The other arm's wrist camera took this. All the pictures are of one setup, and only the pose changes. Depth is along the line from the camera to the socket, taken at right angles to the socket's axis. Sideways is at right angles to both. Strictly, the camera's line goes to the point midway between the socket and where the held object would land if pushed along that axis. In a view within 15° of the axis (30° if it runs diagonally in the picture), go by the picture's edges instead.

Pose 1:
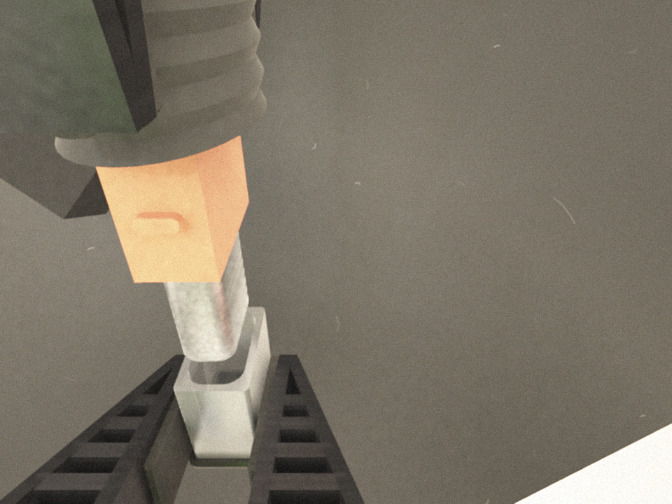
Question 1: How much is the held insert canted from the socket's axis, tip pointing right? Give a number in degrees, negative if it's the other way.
0
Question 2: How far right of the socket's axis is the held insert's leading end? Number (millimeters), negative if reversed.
0
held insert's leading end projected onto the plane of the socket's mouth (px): (222, 344)
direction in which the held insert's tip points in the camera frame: [0.00, 0.83, 0.56]

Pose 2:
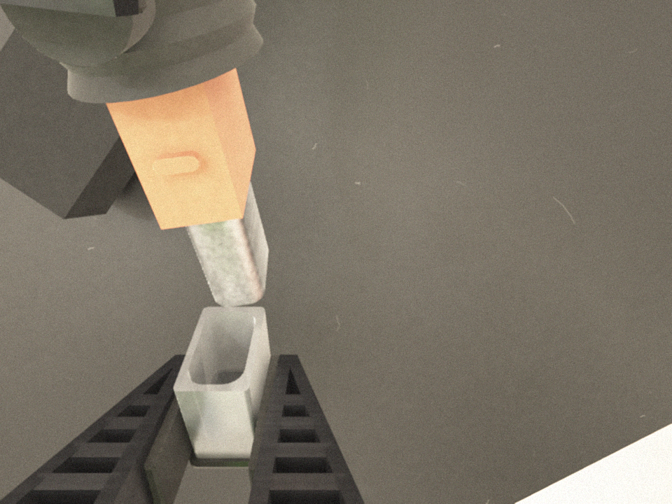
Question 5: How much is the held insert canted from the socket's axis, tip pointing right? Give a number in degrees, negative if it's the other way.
+7
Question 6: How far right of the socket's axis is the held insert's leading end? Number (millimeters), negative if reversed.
+7
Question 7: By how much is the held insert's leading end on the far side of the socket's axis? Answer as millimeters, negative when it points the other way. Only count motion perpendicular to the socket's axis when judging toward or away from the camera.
+7
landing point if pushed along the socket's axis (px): (250, 317)
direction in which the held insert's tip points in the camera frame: [0.12, 0.79, 0.60]

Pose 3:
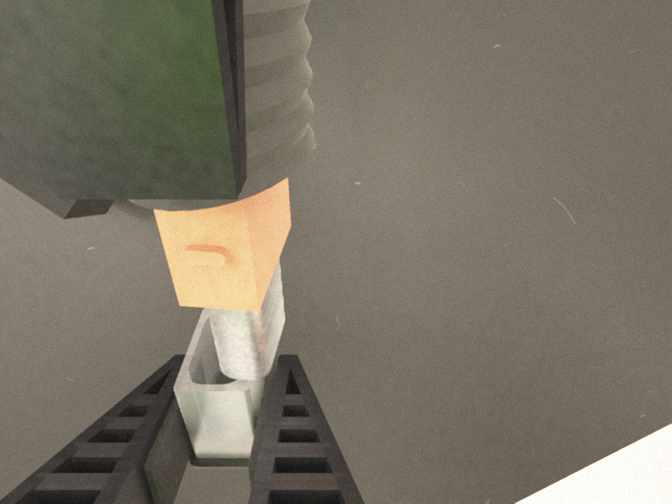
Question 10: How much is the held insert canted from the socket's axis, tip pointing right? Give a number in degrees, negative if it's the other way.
0
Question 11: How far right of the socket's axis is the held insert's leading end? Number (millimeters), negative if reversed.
+6
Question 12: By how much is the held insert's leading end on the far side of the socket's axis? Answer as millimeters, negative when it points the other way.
-2
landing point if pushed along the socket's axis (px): (255, 344)
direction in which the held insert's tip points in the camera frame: [0.00, 0.83, 0.56]

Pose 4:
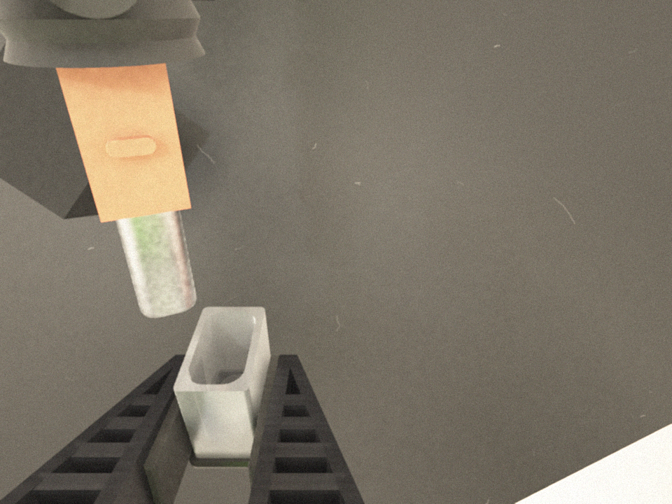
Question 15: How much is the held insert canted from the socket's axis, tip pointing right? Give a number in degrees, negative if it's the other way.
-2
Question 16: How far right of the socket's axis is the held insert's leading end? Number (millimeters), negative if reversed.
-8
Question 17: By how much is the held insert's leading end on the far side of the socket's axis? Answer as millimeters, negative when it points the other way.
+7
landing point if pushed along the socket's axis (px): (178, 332)
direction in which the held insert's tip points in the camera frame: [0.00, 0.87, 0.49]

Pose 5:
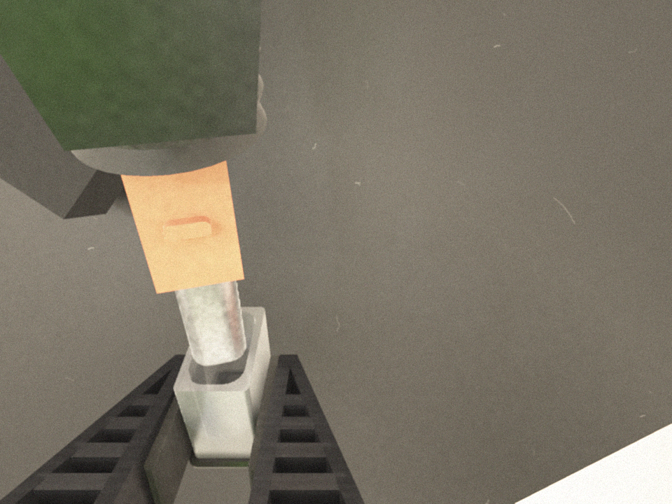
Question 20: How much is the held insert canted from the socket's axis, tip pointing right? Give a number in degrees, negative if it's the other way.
0
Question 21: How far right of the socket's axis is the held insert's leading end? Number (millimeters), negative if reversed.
0
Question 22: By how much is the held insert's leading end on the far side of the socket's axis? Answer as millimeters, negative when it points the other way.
0
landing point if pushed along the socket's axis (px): (221, 344)
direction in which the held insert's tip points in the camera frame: [0.00, 0.83, 0.56]

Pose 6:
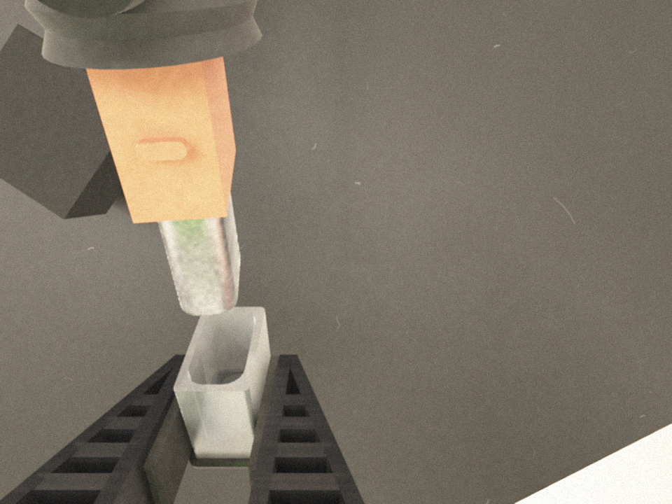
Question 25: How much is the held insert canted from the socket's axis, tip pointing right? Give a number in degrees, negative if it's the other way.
0
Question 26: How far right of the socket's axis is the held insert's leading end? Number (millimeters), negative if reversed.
0
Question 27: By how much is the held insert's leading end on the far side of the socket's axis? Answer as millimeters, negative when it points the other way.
+2
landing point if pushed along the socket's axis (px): (224, 337)
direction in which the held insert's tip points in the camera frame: [0.00, 0.83, 0.56]

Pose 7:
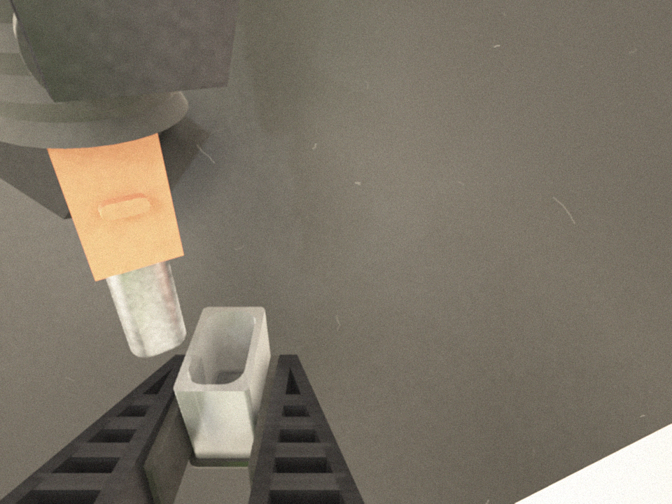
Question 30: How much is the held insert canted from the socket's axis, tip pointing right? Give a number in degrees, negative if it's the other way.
-1
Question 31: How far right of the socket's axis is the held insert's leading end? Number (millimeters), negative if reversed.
-12
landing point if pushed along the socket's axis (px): (158, 346)
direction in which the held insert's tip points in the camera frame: [-0.02, 0.84, 0.55]

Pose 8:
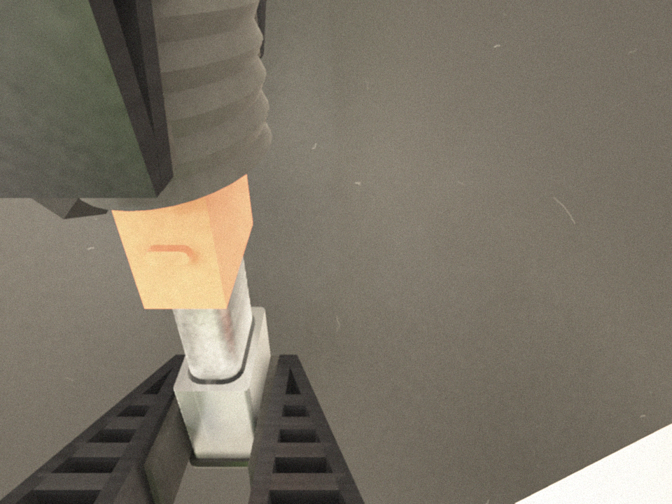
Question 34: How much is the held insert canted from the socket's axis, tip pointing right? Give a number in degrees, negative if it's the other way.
0
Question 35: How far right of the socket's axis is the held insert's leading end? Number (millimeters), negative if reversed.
0
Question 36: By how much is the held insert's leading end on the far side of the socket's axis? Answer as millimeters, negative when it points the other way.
0
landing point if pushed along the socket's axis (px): (223, 344)
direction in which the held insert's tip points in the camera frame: [0.00, 0.83, 0.56]
